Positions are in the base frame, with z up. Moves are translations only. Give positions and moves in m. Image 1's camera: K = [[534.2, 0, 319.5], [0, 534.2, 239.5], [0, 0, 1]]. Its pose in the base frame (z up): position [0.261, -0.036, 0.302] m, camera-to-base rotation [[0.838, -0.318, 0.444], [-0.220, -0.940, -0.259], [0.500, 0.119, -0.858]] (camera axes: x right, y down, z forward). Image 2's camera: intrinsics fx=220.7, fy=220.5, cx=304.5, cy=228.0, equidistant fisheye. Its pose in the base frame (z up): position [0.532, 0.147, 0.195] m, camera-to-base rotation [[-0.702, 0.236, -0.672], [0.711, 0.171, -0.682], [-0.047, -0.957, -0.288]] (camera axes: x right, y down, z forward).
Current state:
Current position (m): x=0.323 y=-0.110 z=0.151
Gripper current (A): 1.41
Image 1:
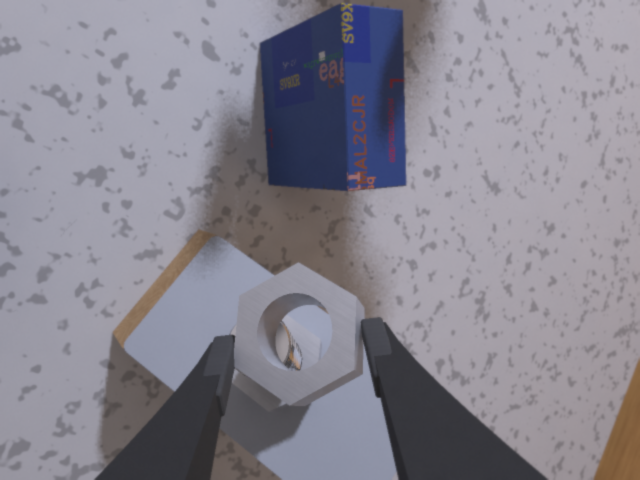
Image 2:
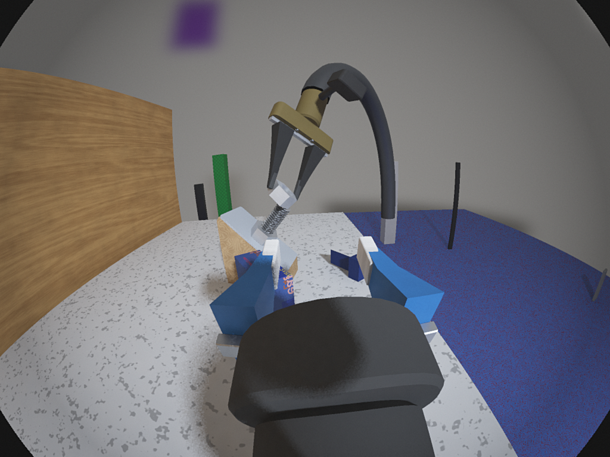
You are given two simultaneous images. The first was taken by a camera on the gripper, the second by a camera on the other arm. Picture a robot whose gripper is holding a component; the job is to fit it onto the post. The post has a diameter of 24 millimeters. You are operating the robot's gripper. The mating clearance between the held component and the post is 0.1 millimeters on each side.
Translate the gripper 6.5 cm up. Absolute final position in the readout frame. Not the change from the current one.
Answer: x=0.323 y=-0.110 z=0.216
